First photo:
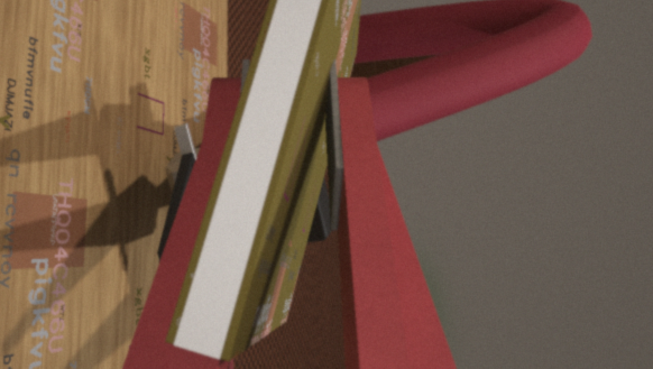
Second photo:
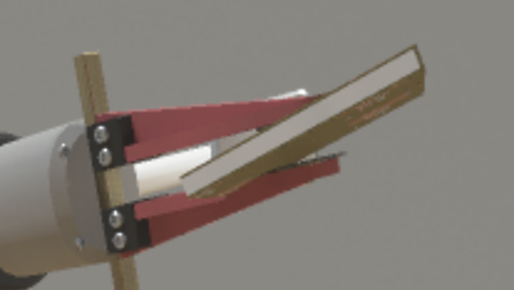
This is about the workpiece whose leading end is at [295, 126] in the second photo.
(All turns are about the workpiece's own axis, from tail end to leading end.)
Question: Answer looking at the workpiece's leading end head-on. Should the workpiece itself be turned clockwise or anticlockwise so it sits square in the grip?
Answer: Clockwise
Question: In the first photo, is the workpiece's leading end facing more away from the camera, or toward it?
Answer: Away
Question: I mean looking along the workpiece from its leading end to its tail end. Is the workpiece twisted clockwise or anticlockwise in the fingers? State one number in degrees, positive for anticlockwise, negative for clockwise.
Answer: 15
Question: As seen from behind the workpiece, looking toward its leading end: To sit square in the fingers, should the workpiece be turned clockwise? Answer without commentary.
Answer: No
